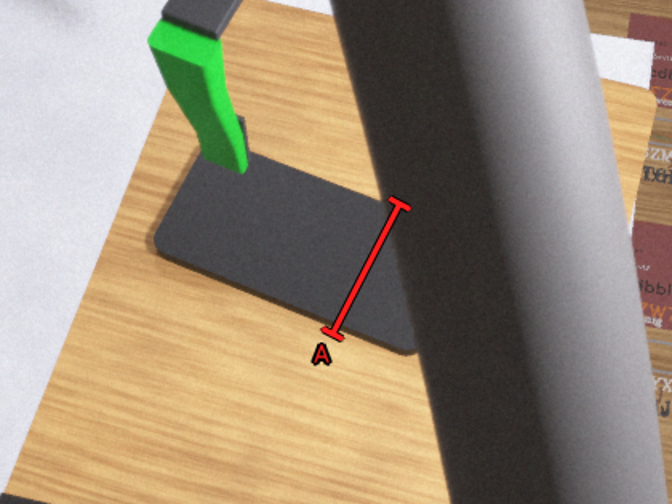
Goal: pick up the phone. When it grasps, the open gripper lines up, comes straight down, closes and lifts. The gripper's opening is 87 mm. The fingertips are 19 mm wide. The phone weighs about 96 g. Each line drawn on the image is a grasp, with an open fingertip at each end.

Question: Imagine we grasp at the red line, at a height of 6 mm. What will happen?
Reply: It's held firmly, and lifts cleanly.
